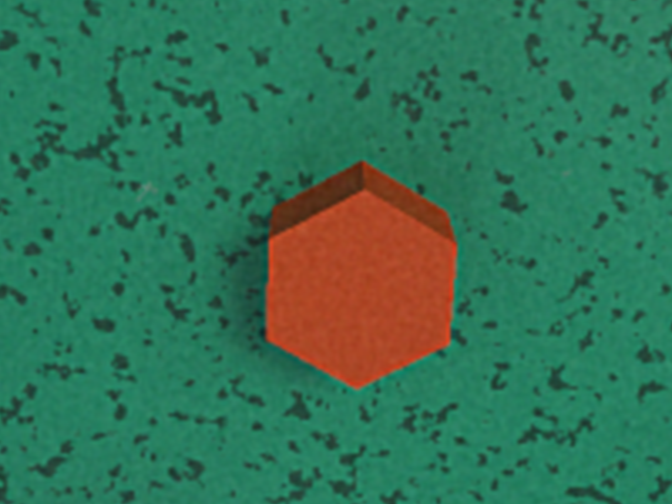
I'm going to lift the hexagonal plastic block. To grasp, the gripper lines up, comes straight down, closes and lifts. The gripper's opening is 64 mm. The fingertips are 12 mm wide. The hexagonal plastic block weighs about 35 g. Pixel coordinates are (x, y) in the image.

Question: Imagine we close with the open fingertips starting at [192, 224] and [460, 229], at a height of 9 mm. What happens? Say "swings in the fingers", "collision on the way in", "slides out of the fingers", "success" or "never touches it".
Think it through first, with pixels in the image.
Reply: Way in: clear.
The fingers overlap it by 15 mm from their tips.
Width at the pads: 42 mm
Once gripped, the pads press on it head-on.
Weight: about 35 g
Center of mass: [359, 274], 11 mm horizontally from the middle of where it's gripped
The pads can hold that.
Answer: success
